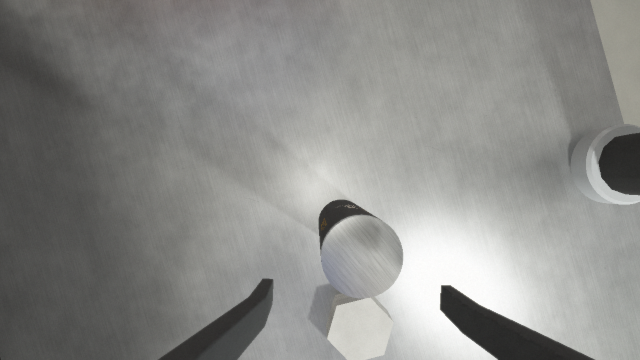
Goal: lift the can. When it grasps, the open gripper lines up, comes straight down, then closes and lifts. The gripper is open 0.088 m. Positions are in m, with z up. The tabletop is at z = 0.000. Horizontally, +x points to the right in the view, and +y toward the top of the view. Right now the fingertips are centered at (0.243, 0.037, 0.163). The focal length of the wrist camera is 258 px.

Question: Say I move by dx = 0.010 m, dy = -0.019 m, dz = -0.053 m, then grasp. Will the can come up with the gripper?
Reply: No.

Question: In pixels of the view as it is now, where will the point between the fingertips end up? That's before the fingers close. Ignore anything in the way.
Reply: (358, 287)

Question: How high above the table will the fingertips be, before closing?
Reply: 0.110 m
